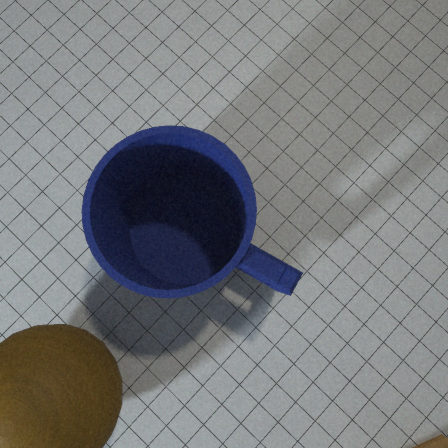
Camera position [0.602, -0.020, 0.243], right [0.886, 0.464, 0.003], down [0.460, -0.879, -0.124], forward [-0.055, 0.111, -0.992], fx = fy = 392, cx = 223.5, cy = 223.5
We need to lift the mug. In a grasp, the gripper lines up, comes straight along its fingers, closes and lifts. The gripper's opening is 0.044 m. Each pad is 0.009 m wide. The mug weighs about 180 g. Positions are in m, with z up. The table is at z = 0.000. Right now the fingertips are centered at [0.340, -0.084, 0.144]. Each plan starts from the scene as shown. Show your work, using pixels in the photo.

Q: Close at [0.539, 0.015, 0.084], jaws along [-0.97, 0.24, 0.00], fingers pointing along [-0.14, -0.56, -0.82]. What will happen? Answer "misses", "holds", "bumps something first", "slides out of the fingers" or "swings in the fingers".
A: Open fingertips: [92, 96] and [168, 163]
Their height above the table: 0.084 m
Way in: clear.
Between the pads: nothing. They close 0.006 m short of it.
Answer: misses

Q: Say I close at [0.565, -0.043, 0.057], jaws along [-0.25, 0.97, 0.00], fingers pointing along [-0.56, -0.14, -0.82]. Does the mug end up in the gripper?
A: Open fingertips: [118, 328] and [142, 235]
Their height above the table: 0.057 m
Way in: clear.
The fingers overlap it by 0.027 m from their tips.
Width at the pads: 0.006 m
Once gripped, the pads press on it about 5° from head-on.
Weight: about 180 g
Center of mass: [190, 228]
The pads can hold that.
Answer: Yes.

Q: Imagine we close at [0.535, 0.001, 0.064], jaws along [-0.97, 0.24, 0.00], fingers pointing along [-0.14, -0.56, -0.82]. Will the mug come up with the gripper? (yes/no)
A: Open fingertips: [82, 136] and [151, 197]
Their height above the table: 0.064 m
Way in: clear.
The fingers overlap it by 0.019 m from their tips.
Width at the pads: 0.005 m
Once gripped, the pads press on it about 5° from head-on.
Weight: about 180 g
Center of mass: [190, 228]
The pads can hold that.
Answer: yes

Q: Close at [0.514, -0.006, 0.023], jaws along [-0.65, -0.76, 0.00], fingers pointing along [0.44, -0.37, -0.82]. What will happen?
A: Open fingertips: [62, 194] and [134, 166]
Their height above the table: 0.023 m
Way in: clear.
Between the pads: nothing. They close 0.005 m to the side of it.
Answer: The fingers miss it, and close on air.

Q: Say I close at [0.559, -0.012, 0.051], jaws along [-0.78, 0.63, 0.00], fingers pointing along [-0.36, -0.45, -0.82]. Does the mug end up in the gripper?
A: Open fingertips: [136, 176] and [170, 257]
Their height above the table: 0.051 m
Way in: a finger hits the mug at [168, 133].
Answer: No.

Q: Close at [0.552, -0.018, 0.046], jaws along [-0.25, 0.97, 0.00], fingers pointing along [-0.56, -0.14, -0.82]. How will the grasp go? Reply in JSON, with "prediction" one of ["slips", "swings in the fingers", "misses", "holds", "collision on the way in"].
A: Open fingertips: [126, 265] and [149, 182]
Their height above the table: 0.046 m
Way in: a finger hits the mug at [168, 290].
Answer: {"prediction": "collision on the way in"}
